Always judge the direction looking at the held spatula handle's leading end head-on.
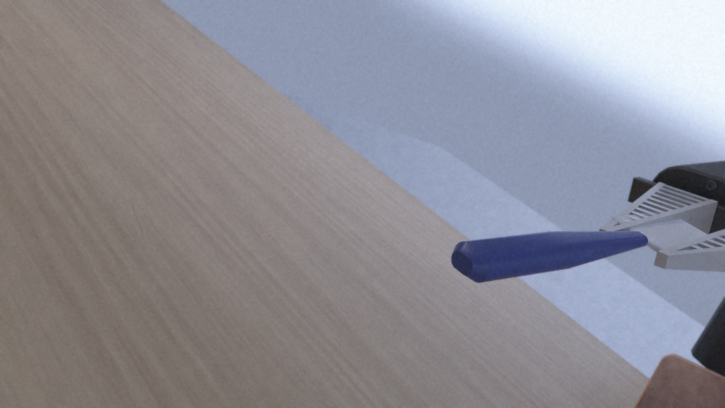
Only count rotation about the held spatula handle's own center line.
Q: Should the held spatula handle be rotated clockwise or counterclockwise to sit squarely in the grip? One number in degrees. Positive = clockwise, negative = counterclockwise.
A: -9

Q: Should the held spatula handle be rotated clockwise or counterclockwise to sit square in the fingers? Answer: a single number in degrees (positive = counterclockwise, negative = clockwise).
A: 9
